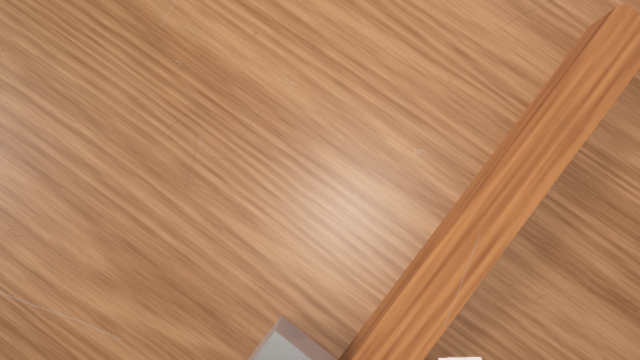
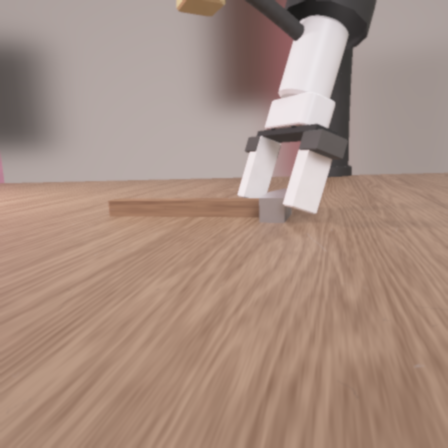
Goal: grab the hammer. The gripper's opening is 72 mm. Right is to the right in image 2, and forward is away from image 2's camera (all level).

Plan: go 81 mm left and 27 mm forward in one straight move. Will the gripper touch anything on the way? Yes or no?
Yes
